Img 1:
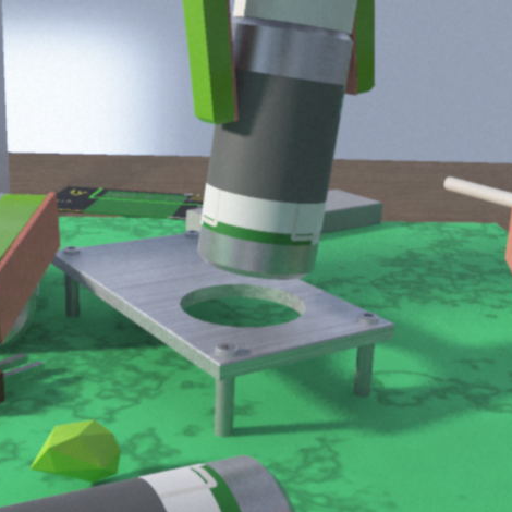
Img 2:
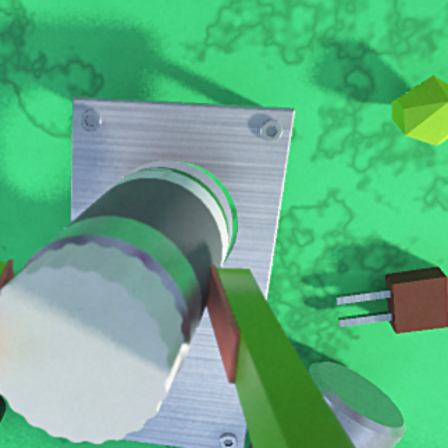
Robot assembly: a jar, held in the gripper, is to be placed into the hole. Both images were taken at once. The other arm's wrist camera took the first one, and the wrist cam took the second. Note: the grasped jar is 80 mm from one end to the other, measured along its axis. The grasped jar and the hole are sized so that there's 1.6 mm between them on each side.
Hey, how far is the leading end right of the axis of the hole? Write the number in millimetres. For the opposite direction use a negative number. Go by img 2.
-1.1

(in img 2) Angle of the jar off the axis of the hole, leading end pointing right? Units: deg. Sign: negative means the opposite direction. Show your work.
Leading end at (168, 223)
50 mm back along its center line: (120, 291)
If it were straight, that would be at (152, 295)
The difference has a component of 32.3 px left
At about 4.92 px/mm, that's 32.3 / 4.92 = 6.6 mm
Its rear end leans asin(6.6 / 50) = 8° that way, so its leading end points right
Final answer: 8

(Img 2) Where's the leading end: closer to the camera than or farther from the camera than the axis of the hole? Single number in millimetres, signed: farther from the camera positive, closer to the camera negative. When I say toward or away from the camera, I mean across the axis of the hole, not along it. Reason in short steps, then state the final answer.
Img 2: leading end at (168, 223), hole at (171, 226)
Img 1: leading end at (255, 265), hole at (242, 304)
Let g be the gap along the axis, d the offset away from img 2's camera, and s the offset to the right in img 2
s ≈ -1.1 mm
In img 2 it looks -0.6 mm out along the axis: 0.3 g + 0.95 d + 0.01 s = -0.6
In img 1 it looks 11.6 mm out along the axis: 0.94 g + 0.3 d - 0.16 s = 11.6
Solving: g = 13.7 mm, d = -5.0 mm
Final answer: -5.0
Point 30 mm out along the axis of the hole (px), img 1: (246, 207)
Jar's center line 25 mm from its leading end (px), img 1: (268, 180)
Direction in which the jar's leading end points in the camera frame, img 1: [-0.15, 0.96, 0.22]
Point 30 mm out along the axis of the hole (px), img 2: (164, 261)
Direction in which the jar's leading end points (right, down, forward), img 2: [0.30, -0.39, 0.87]
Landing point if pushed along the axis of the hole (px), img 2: (171, 209)
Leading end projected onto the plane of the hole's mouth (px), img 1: (253, 309)
